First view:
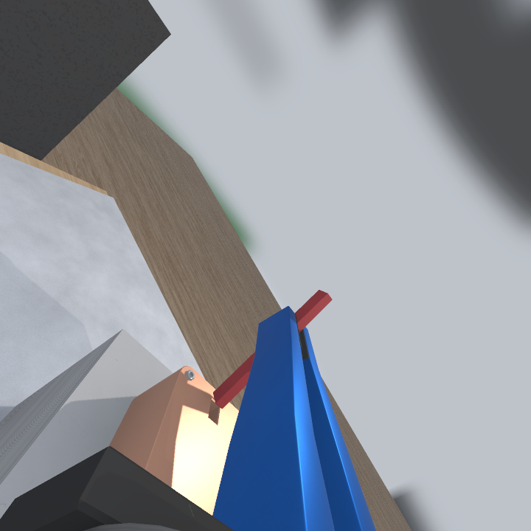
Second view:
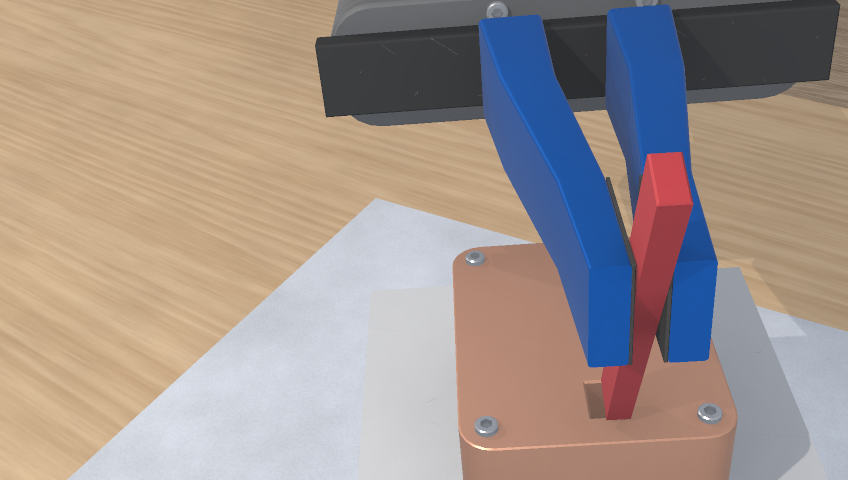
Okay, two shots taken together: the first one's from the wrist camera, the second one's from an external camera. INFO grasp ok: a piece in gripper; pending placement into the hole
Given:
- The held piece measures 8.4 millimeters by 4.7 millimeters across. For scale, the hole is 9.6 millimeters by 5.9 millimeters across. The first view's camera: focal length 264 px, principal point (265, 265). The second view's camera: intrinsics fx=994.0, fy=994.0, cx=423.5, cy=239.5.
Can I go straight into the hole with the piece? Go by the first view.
No. Swing the piece's tail end 14 degrees toward the bottom of the picture and 17 degrees toward the viewer, pivoting on its leading end. Shift the piece 3.4 mm toward the bottom of the picture and 1.1 mm toward the viewer. Then push it straight in.

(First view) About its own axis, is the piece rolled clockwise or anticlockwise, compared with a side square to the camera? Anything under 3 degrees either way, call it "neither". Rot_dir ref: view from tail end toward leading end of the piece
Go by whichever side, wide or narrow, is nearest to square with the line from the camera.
Anticlockwise

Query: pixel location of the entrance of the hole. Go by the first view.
(214, 411)

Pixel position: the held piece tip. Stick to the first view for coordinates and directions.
(217, 400)

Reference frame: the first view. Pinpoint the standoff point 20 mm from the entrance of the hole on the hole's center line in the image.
(248, 391)

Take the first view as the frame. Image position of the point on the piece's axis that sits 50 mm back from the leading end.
(292, 327)

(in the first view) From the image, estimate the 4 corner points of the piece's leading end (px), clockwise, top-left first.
(212, 392), (218, 398), (221, 409), (215, 403)

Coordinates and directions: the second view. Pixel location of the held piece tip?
(615, 399)

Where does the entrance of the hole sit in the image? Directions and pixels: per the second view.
(603, 398)

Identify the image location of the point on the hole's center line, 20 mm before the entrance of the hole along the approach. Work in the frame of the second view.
(605, 322)

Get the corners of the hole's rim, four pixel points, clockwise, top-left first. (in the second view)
(585, 382), (614, 380), (621, 415), (591, 417)

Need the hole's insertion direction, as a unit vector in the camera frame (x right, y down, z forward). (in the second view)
[0.08, 0.81, 0.59]

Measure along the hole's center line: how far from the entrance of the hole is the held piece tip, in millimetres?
2.5 mm

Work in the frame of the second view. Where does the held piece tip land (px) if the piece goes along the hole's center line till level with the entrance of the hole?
(615, 408)

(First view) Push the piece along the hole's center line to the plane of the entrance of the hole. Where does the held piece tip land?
(212, 403)

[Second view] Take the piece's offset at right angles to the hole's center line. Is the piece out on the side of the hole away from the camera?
No

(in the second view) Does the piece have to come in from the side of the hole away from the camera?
No

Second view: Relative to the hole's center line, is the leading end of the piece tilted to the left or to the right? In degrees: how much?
Left, 4 degrees

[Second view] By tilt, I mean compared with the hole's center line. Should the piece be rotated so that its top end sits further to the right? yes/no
no
